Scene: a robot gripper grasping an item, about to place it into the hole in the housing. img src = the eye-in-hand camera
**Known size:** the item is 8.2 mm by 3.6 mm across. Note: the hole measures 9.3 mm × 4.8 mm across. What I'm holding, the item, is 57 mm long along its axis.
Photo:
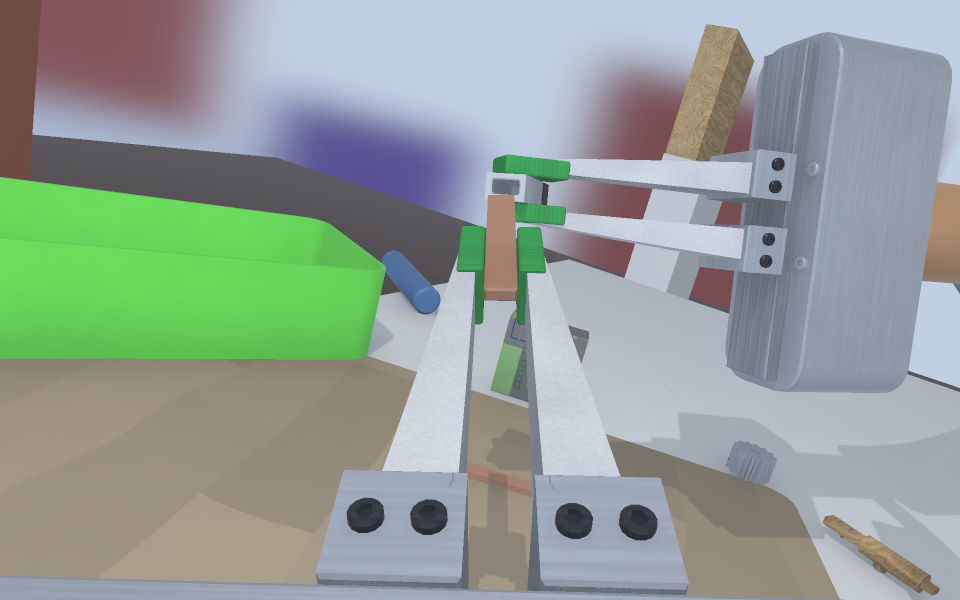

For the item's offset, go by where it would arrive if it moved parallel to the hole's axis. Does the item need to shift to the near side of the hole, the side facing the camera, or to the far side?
far

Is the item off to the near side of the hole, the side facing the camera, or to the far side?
near

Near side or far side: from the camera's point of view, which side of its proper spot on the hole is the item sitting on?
Near side

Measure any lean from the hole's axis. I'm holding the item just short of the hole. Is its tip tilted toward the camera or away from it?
Away from the camera.

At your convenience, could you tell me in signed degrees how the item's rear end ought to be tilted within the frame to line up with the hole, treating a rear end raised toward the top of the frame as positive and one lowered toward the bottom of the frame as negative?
+22°

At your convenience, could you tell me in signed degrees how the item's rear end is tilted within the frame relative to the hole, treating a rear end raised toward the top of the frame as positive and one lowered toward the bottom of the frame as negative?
-22°

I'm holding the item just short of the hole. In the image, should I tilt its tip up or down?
Down

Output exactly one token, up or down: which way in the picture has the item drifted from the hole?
down
